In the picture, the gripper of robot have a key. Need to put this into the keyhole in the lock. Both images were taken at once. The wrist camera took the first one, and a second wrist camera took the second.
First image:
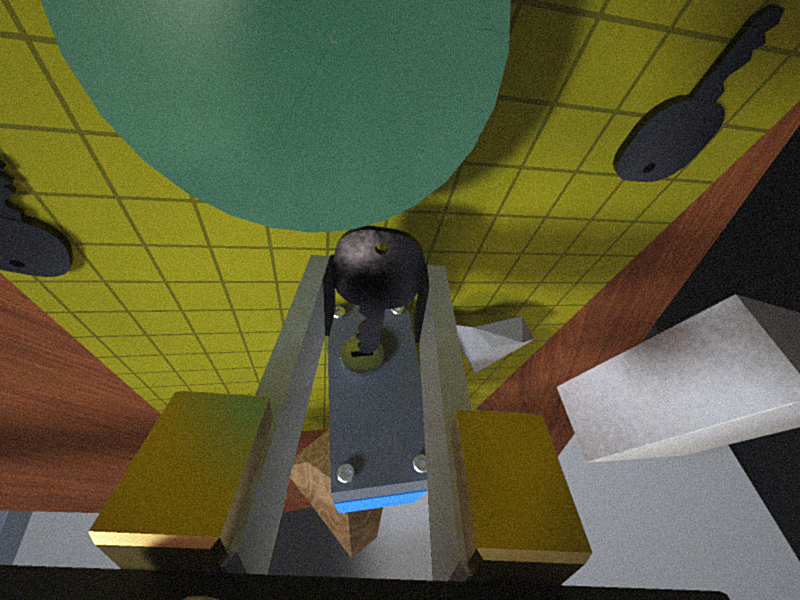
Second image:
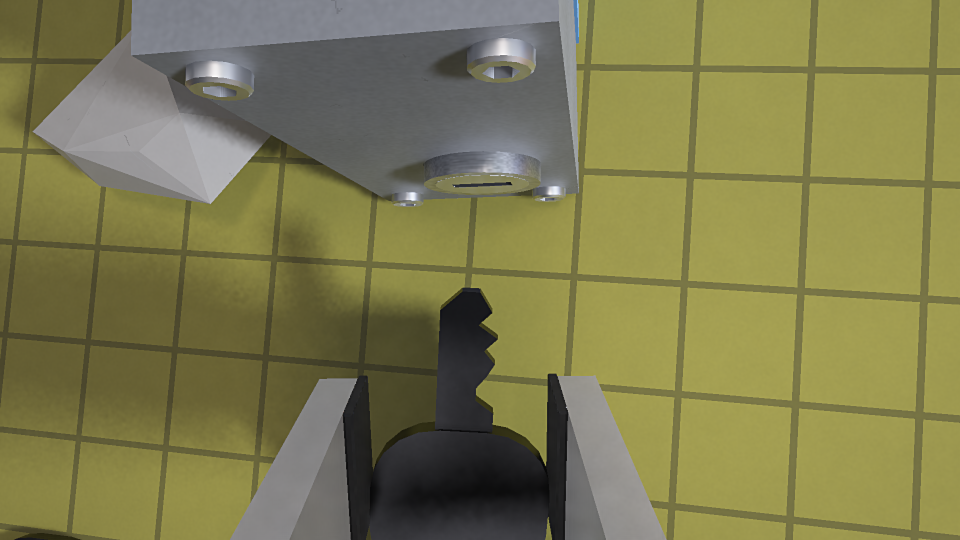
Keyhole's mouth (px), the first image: x=362, y=353
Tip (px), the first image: x=365, y=351
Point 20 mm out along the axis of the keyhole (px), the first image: x=362, y=329
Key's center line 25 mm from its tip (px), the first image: x=373, y=297
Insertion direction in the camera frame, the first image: [-0.09, 0.57, 0.82]
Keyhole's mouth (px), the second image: x=482, y=184
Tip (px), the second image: x=471, y=289
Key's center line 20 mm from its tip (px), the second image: x=464, y=415
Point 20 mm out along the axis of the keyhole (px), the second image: x=483, y=311
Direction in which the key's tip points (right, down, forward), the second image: [0.06, -0.96, -0.26]
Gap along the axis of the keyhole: 16.9 mm
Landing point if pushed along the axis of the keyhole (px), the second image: x=470, y=175
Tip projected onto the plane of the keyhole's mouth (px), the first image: x=364, y=369
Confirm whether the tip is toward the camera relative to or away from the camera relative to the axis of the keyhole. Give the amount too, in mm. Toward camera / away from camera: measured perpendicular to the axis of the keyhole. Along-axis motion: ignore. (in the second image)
7.3 mm toward
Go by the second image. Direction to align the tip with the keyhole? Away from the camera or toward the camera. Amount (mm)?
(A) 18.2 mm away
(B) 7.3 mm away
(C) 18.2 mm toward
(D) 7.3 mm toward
B
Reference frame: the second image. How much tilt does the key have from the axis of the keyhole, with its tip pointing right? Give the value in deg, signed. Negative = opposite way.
4
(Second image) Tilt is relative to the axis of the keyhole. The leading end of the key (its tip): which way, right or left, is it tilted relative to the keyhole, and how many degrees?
Right, 4°
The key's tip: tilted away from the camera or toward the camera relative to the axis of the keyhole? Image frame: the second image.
Toward
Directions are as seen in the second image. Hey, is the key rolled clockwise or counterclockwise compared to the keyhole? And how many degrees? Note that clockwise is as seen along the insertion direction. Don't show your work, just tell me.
10 degrees clockwise
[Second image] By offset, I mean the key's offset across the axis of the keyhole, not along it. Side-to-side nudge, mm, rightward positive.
1.8 mm
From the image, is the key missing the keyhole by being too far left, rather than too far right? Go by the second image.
Yes
